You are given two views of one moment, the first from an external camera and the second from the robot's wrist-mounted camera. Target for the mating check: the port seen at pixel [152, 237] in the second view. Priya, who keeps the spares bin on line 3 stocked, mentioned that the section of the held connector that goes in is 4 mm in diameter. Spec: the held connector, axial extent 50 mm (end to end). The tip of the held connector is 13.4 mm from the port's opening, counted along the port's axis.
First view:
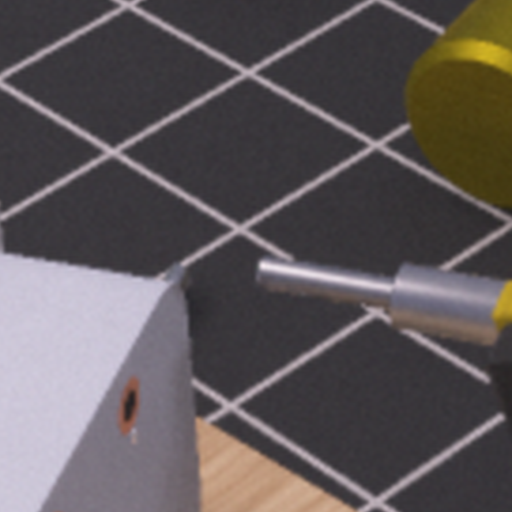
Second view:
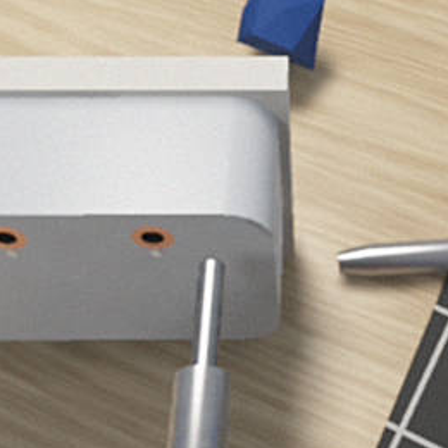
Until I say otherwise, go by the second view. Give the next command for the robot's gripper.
Shift the held connector 10.1 mm left and 16.3 mm to the far side. Then guide it straight in.
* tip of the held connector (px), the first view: x=258, y=270
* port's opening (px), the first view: x=129, y=405
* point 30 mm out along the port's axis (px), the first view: x=360, y=449
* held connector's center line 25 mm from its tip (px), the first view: x=455, y=305
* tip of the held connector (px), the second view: x=212, y=263
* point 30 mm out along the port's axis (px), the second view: x=129, y=405
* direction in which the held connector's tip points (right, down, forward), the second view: [-0.01, -0.79, 0.61]
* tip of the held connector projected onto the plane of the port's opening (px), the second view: x=218, y=191
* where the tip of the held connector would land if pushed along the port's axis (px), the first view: x=156, y=253
